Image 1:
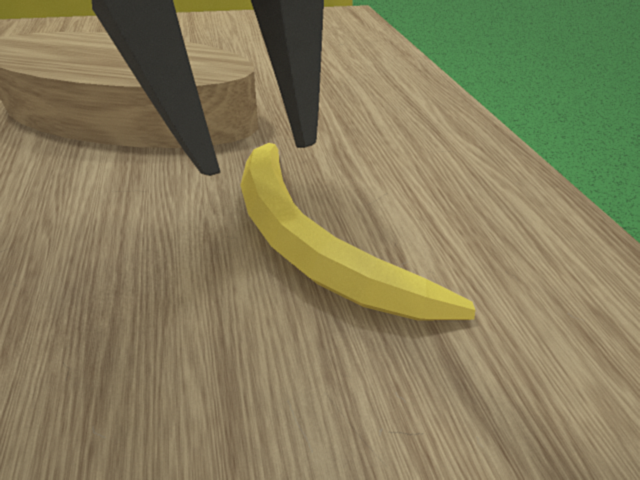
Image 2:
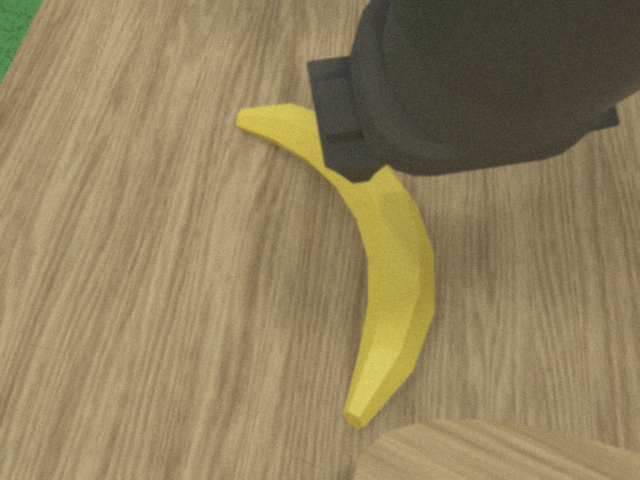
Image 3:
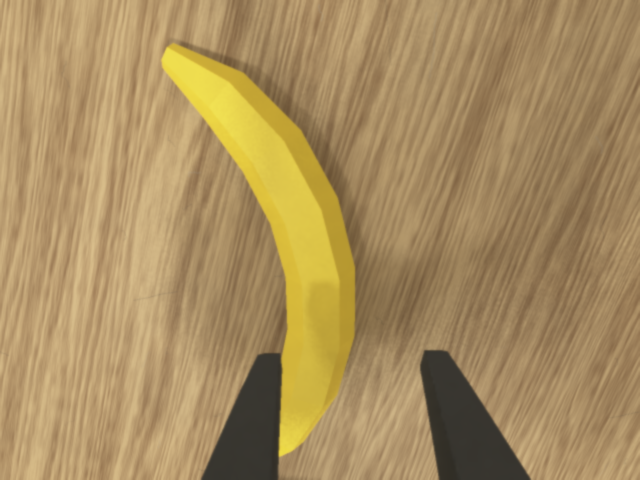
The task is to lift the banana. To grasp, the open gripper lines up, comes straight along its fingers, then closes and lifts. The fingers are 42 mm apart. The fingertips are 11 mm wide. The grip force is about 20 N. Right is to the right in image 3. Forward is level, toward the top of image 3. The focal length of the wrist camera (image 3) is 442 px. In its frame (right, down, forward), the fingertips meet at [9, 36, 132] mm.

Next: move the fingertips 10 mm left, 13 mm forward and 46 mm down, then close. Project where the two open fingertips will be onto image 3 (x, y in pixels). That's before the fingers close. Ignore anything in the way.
[263, 270] and [370, 268]

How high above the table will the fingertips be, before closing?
7 mm

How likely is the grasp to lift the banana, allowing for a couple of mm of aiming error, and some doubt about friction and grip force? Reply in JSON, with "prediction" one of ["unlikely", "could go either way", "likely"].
{"prediction": "likely"}

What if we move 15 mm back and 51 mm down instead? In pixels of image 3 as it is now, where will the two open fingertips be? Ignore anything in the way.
[291, 330] and [391, 328]

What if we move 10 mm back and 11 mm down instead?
[284, 372] and [412, 370]
